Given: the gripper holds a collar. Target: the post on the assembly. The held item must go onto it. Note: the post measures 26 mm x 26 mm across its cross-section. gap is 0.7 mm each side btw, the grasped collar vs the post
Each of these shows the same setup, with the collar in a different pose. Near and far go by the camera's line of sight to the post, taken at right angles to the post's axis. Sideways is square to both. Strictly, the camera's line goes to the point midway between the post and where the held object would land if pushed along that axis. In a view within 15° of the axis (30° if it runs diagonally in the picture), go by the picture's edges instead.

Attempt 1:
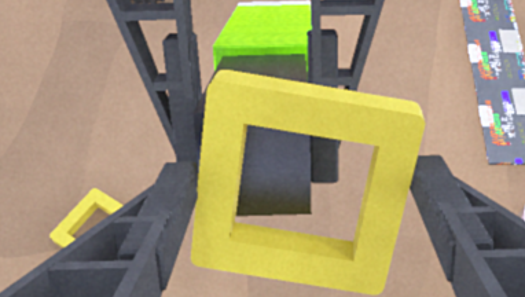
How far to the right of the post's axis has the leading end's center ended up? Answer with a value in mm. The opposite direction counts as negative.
11.2
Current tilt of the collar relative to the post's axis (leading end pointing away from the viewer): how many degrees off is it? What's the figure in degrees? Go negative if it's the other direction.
-3
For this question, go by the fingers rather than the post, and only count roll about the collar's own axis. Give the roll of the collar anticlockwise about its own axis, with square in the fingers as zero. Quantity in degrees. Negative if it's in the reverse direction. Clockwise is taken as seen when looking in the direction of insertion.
-10
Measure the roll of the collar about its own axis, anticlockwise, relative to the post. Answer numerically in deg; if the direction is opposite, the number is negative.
-10
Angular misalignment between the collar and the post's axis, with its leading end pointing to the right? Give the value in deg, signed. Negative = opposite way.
3
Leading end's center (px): x=303, y=178
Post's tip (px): x=254, y=165
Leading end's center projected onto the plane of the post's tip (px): x=303, y=164
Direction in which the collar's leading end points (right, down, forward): [0.05, -0.40, 0.91]

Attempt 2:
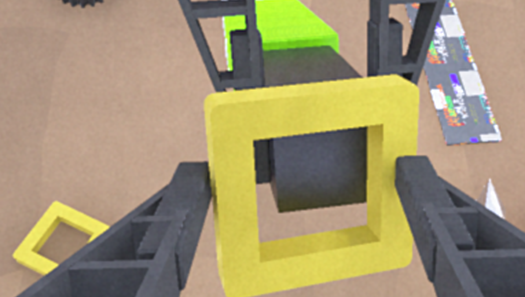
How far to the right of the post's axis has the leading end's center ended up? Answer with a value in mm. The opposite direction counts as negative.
-6.5
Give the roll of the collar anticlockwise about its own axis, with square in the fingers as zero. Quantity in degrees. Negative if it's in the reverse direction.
0
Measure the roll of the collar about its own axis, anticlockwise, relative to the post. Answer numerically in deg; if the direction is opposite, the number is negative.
-1
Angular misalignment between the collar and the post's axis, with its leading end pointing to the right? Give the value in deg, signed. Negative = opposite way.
-7
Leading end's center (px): x=309, y=178
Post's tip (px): x=330, y=156
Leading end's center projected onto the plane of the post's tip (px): x=302, y=164
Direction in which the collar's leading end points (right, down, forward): [-0.30, -0.35, 0.89]

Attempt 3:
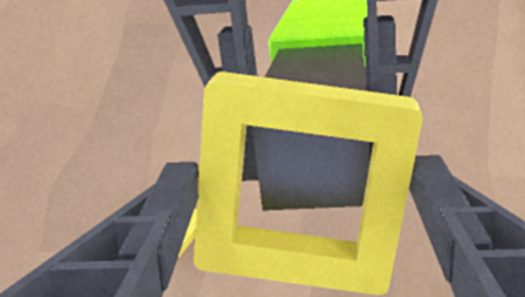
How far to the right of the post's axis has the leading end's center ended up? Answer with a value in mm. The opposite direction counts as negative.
-1.1
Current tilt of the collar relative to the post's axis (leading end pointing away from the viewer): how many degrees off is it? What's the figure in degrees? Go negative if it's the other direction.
0
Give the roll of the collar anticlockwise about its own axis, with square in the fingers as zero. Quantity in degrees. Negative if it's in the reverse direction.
-8
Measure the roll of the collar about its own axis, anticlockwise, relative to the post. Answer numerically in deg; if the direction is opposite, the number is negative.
-12
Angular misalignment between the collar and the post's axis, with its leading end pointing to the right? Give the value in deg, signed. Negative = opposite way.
0
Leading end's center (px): x=304, y=178
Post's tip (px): x=312, y=157
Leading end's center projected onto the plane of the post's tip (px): x=306, y=166
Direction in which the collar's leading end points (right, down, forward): [0.06, -0.37, 0.93]
